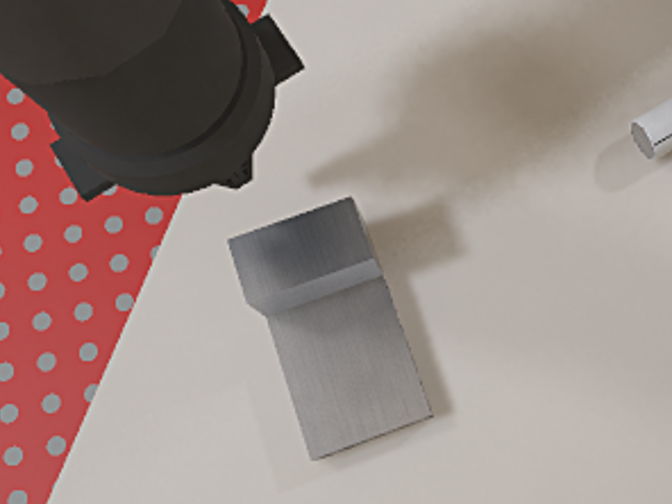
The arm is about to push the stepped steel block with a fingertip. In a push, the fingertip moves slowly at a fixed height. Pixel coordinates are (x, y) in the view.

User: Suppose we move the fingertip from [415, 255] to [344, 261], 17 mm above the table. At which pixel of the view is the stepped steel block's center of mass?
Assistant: [325, 302]

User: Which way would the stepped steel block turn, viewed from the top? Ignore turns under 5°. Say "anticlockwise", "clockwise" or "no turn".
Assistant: anticlockwise
